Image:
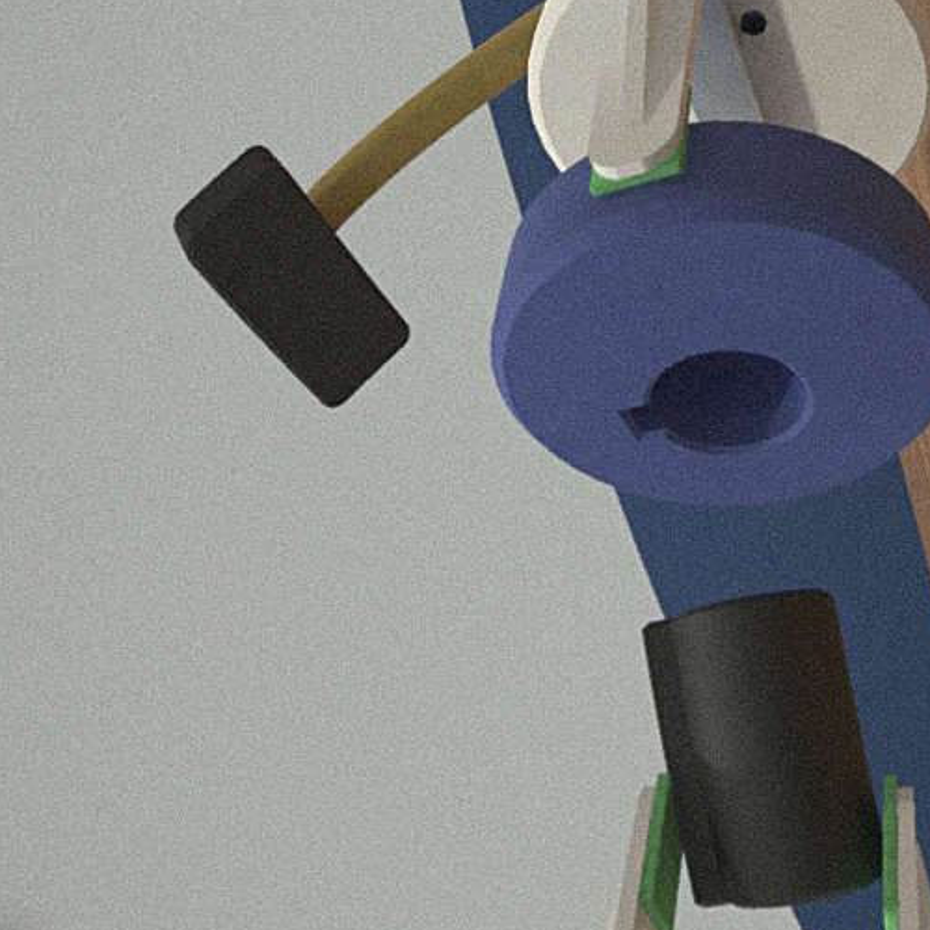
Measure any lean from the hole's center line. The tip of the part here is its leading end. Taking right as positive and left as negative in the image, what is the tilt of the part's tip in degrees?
-9°
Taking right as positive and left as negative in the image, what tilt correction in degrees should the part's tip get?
9°
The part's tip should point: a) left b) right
b
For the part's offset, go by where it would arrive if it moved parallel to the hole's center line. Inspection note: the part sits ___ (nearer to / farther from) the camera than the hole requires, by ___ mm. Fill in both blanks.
Farther from, 5 mm
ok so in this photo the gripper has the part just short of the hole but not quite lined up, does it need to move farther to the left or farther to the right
farther to the left
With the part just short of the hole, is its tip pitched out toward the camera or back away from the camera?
Out toward the camera
